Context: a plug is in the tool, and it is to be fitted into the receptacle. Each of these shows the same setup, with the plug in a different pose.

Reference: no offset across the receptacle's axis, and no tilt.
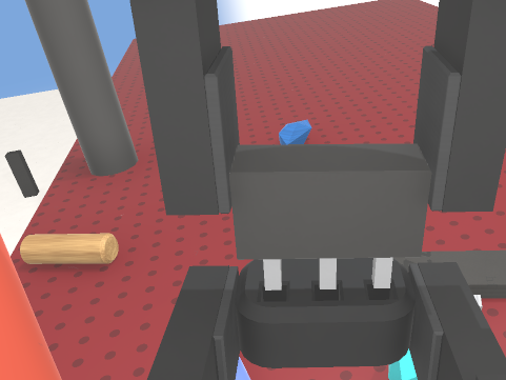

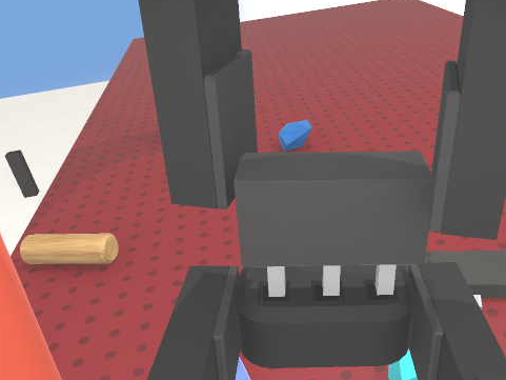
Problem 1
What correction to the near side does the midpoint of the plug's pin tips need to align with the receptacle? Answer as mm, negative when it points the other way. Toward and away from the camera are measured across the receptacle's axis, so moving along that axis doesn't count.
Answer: -0.3
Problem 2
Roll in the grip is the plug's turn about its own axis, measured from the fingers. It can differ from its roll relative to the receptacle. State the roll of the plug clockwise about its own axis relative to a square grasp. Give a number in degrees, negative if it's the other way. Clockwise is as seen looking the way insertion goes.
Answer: -13
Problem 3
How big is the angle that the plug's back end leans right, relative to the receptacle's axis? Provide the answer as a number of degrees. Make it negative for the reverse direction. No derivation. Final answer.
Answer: 0
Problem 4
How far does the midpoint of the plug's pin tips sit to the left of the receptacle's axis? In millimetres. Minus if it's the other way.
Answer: -0.8
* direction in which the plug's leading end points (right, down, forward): [0.00, 0.87, 0.49]

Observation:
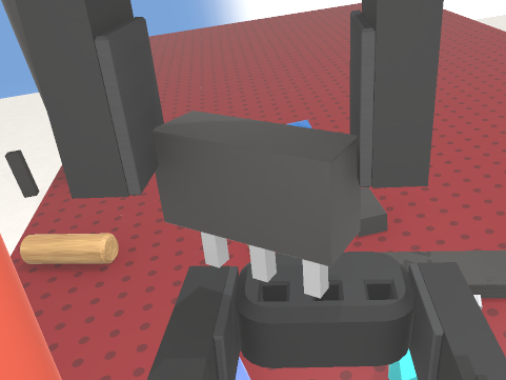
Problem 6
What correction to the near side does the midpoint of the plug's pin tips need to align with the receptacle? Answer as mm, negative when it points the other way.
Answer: -5.0
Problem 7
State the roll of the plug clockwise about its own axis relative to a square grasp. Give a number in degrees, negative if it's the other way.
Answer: 28
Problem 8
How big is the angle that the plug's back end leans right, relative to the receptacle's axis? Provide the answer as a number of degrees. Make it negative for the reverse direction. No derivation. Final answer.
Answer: -2
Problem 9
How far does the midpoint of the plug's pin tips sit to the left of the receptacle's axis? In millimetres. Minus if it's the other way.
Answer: 13.4
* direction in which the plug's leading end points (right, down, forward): [0.02, 0.88, 0.47]

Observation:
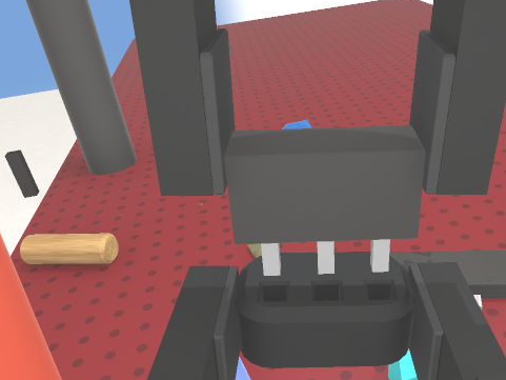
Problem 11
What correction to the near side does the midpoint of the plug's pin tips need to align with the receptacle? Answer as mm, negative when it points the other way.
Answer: 2.1
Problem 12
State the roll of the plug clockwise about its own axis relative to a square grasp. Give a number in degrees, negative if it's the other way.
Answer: 0
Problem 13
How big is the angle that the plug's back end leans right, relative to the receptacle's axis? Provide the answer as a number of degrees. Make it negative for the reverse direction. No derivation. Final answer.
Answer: -1
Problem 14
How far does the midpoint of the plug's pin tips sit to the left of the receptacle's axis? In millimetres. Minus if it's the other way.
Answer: 0.4
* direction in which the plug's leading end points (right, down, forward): [0.02, 0.87, 0.49]

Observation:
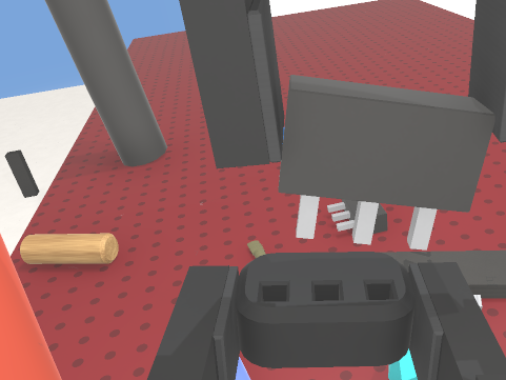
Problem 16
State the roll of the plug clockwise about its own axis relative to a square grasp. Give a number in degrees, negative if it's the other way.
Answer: -1
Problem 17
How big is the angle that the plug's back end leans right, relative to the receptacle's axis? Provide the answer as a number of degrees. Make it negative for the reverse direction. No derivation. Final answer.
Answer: 7
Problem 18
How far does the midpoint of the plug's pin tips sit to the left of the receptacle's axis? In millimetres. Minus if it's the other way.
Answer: -7.0
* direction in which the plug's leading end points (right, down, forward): [-0.13, 0.90, 0.41]

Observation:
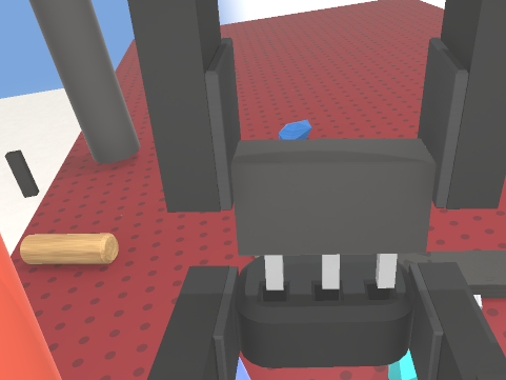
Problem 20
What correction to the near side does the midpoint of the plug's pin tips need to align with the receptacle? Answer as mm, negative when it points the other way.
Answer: -1.9
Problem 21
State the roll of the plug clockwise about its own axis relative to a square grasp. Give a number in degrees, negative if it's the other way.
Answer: 0
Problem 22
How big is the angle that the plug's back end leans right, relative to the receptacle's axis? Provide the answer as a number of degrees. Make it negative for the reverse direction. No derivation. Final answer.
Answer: 0
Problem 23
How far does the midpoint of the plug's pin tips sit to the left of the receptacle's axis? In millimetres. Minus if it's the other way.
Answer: -0.6
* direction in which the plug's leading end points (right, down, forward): [0.00, 0.90, 0.44]
